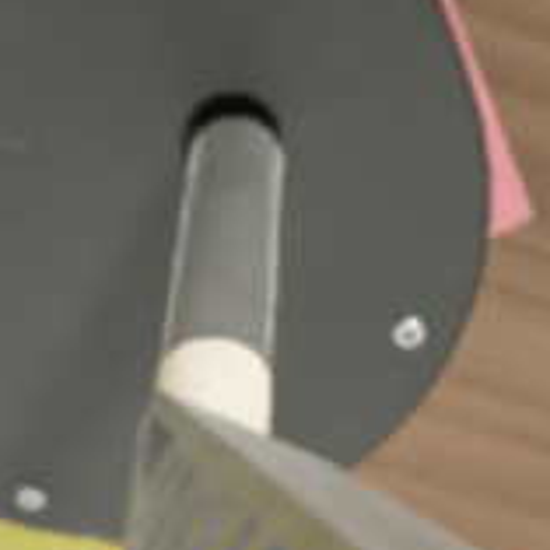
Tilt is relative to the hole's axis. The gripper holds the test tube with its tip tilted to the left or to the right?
The tip is tilted to the right.
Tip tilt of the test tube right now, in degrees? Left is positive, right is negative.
-3°
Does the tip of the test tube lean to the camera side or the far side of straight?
It leans to the camera side, by 6°.
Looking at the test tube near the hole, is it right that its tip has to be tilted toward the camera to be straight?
No
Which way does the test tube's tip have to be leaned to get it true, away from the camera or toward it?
Away
